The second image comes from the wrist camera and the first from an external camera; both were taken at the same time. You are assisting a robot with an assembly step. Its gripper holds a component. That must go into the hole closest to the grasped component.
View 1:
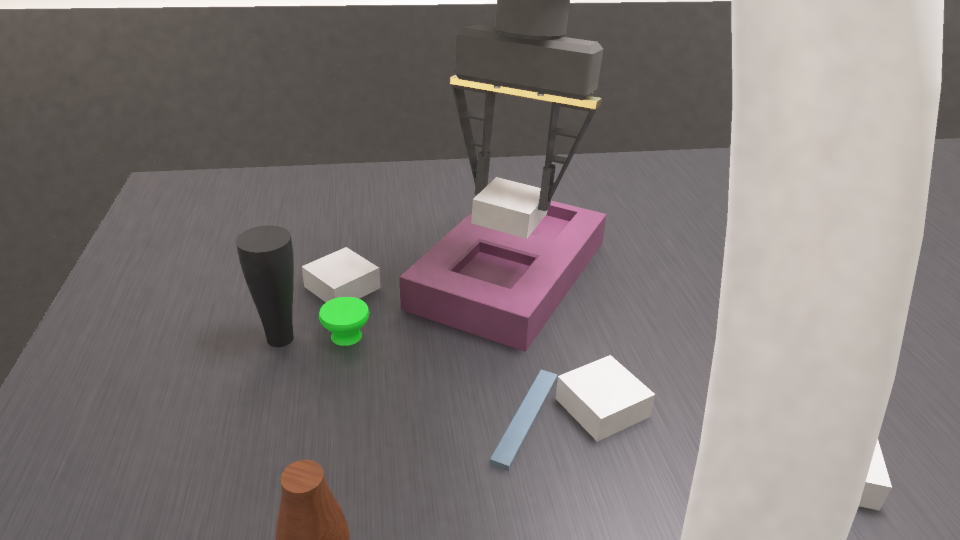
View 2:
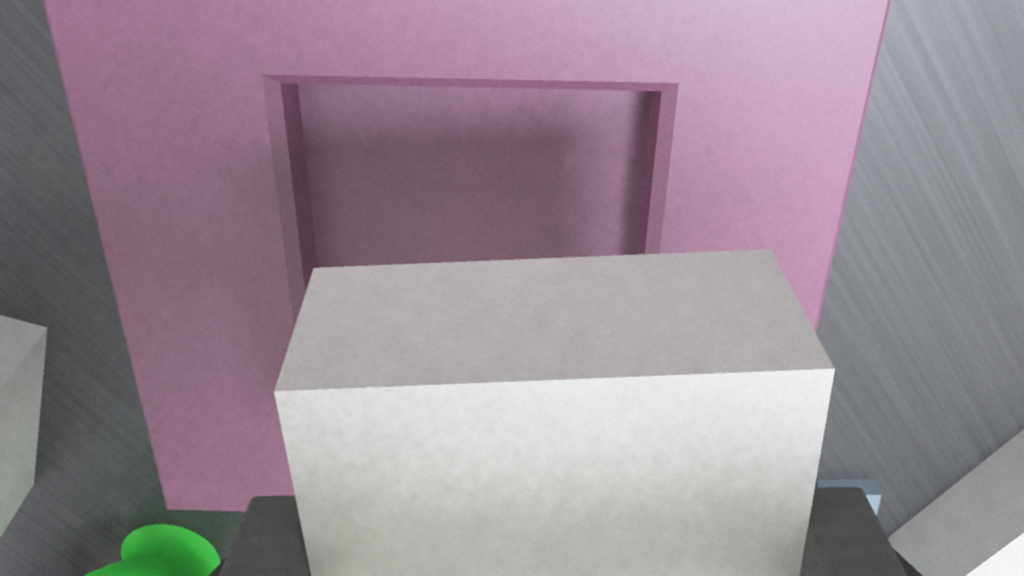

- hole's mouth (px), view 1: (494, 262)
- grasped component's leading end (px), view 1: (509, 218)
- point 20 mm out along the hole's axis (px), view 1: (494, 242)
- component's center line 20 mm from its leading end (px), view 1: (512, 196)
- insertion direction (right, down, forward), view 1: [-0.02, 0.84, 0.55]
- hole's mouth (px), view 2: (471, 258)
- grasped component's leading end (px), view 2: (545, 436)
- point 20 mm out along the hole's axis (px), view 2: (463, 331)
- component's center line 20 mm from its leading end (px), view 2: (556, 566)
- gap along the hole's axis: 44.6 mm
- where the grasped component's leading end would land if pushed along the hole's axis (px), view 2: (542, 247)
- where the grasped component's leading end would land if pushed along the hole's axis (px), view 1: (507, 264)
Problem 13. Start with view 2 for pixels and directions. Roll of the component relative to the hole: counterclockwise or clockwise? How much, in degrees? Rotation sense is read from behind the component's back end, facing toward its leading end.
counterclockwise, 3°
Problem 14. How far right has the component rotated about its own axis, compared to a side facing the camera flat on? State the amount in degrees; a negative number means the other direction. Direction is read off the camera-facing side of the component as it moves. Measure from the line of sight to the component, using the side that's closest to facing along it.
3
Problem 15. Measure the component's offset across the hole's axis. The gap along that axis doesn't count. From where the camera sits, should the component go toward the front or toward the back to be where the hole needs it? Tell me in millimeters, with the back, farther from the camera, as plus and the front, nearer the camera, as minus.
+2.6 mm
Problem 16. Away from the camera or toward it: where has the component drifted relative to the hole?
Toward it
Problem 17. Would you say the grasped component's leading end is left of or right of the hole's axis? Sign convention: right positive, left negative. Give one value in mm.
11.1
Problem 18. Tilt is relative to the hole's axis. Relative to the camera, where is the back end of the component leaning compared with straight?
Toward the camera
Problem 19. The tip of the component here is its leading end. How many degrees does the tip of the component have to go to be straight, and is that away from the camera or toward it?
2°, toward the camera
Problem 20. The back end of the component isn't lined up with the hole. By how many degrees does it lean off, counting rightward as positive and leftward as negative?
+2°
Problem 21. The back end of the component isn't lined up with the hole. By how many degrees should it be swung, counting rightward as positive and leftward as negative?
-2°
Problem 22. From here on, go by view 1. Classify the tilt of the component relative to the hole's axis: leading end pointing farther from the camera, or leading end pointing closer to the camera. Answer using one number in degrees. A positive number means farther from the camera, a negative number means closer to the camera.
0
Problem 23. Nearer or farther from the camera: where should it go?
farther
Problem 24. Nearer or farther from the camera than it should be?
nearer
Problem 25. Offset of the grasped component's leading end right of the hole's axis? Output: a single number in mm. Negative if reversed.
11.2
